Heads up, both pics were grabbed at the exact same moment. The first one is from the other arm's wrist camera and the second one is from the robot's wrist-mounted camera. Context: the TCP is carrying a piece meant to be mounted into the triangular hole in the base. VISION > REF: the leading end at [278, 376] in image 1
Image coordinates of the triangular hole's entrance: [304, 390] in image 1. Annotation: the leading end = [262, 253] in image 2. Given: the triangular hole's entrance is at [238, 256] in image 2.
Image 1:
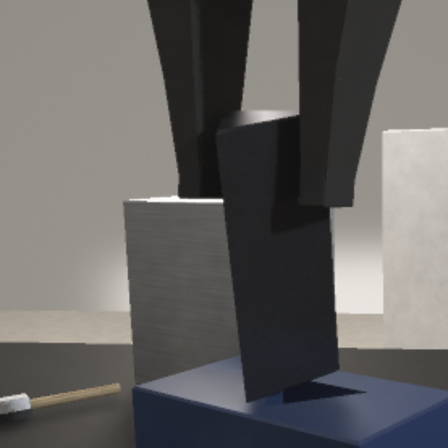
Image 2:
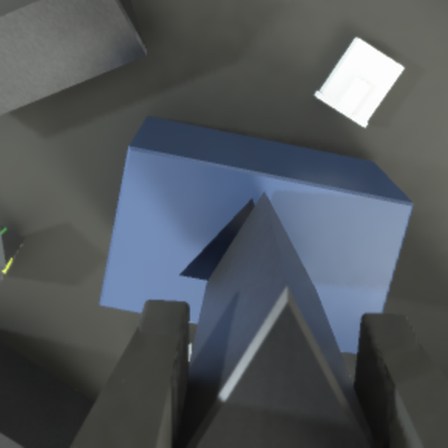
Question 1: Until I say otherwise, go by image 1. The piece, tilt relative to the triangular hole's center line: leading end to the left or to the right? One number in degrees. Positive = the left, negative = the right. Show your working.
Leading end at [278, 376]
50 mm back along its center line: [264, 226]
If it were straight, that would be at [273, 218]
The difference has a component of 9.0 px to the left
At about 3.33 px/mm, that's 9.0 / 3.33 = 2.7 mm
Its back end leans asin(2.7 / 50) = 3° that way, so its leading end points to the right
Answer: -3
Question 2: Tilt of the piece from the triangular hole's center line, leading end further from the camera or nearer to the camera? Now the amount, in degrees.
12 deg further
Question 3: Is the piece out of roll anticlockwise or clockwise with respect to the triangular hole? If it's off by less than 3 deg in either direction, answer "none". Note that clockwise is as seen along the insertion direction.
Anticlockwise
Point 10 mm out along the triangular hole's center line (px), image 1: [303, 360]
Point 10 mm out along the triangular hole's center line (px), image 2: [239, 274]
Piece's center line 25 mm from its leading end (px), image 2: [265, 282]
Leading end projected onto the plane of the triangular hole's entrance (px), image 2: [260, 245]
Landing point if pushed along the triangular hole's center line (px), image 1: [279, 391]
